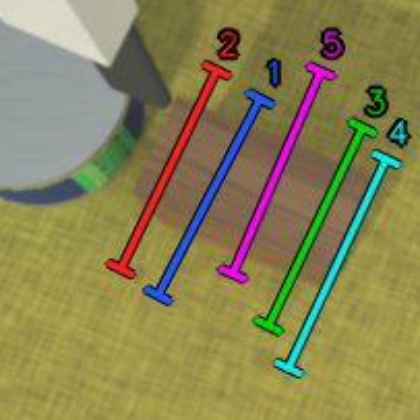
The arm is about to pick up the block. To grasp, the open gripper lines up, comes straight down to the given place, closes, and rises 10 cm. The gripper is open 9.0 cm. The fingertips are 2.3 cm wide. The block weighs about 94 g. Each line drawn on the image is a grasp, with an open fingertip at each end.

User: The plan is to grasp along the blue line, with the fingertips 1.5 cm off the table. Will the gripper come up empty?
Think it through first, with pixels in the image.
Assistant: Open fingertips: (158, 295) and (260, 98)
Way in: clear.
The fingers overlap it by 3.9 cm from their tips.
Width at the pads: 3.9 cm
Once gripped, the pads press on it about 5° from head-on.
Weight: about 94 g
Center of mass: (257, 200), 2.1 cm horizontally from the middle of where it's gripped
The pads can hold that.
Answer: No.
